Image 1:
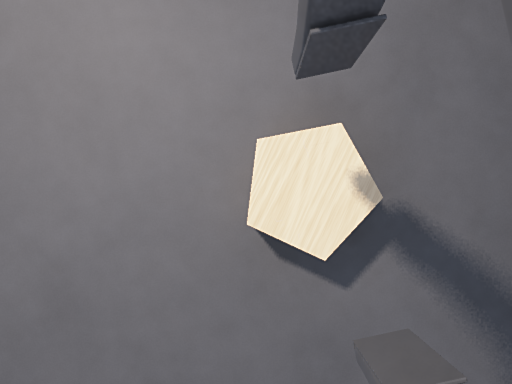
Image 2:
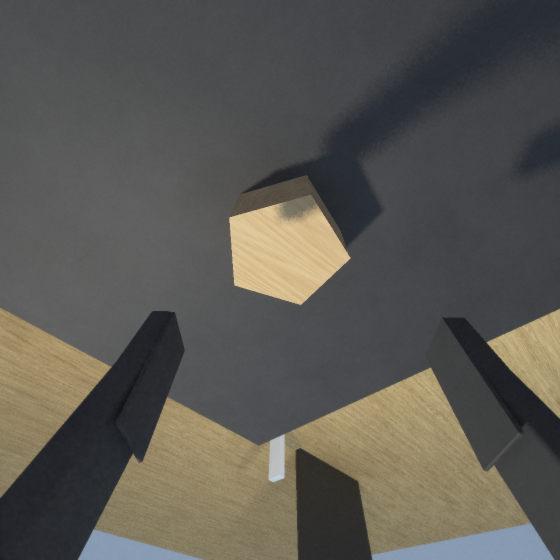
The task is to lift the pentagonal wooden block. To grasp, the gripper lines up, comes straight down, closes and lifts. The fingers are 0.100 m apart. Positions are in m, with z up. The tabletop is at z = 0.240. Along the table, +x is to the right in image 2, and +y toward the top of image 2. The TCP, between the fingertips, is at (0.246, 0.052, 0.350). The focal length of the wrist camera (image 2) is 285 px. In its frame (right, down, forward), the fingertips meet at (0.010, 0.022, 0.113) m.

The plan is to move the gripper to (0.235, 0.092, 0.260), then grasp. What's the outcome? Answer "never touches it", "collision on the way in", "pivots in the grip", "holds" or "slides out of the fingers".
slides out of the fingers

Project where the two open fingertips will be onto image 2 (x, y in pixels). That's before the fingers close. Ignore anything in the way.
(195, 170) and (367, 173)

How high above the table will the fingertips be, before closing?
0.020 m

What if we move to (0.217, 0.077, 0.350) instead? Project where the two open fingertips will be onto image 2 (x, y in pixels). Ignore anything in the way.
(84, 279) and (370, 285)

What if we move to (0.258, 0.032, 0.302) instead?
(232, 296) and (406, 300)

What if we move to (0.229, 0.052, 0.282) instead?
(186, 249) and (354, 253)

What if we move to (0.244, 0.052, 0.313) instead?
(198, 278) and (396, 283)
